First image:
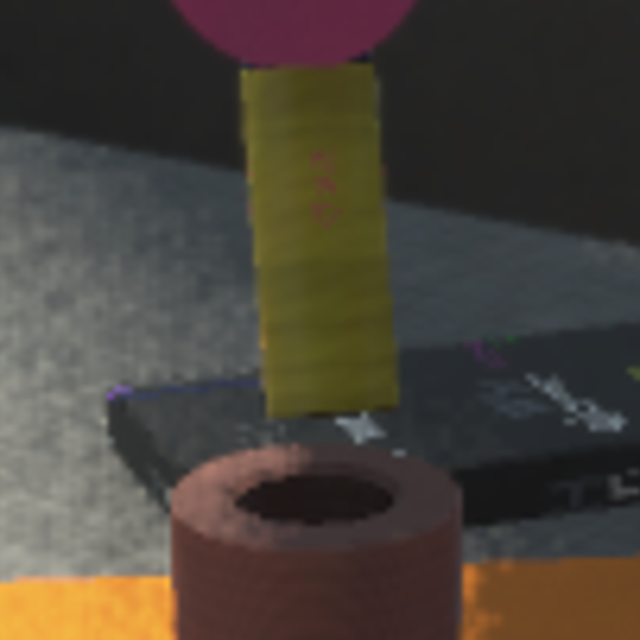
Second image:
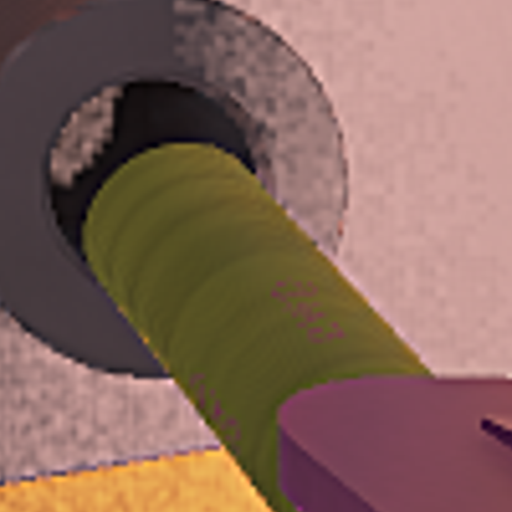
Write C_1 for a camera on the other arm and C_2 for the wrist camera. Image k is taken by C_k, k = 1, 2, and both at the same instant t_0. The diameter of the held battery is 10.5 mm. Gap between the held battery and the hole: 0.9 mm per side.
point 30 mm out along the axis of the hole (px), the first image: (312, 121)

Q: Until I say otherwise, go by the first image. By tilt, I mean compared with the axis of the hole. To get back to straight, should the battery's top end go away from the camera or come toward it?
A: Toward

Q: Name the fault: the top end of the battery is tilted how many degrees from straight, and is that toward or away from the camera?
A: 17.5 degrees away from the camera

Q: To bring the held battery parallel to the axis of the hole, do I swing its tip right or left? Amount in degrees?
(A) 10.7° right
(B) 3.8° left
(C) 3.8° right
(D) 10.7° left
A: B

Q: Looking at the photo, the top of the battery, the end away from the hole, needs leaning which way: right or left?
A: right
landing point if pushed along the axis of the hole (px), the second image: (133, 198)
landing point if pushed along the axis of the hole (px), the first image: (333, 489)

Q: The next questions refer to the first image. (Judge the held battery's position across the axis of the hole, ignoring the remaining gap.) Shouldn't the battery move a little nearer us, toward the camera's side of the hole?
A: Yes
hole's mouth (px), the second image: (156, 185)

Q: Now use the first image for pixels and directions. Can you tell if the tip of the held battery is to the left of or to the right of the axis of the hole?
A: right

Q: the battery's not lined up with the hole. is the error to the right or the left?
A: to the right
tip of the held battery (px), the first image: (333, 414)
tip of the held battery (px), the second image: (170, 222)
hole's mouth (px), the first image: (315, 492)
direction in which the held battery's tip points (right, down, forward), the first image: [0.08, 0.99, 0.09]
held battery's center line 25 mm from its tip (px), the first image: (309, 94)
